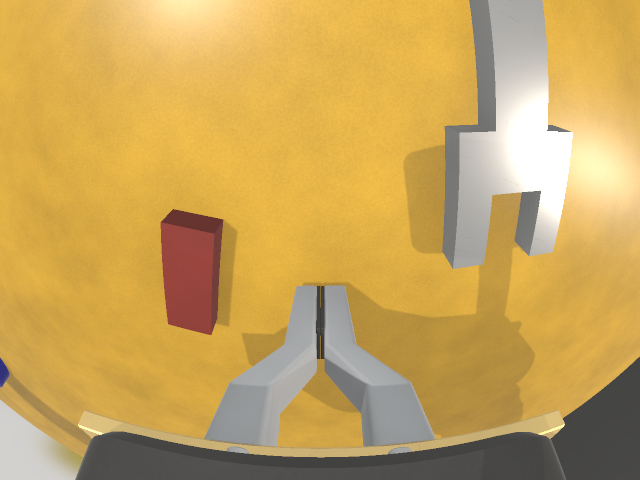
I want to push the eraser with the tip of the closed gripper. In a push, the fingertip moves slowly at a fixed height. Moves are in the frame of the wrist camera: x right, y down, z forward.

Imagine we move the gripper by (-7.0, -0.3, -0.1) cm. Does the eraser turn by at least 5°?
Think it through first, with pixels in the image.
The push goes from (320, 302) to (159, 290).
In the image, it goes mostly left.
The center of mass is at (191, 277).
The push's line passes below the center of mass.
Pushing left, below the center of mass, turns it clockwise.
Answer: Yes

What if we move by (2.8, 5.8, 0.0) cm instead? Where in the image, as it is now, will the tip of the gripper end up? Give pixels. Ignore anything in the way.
(383, 423)
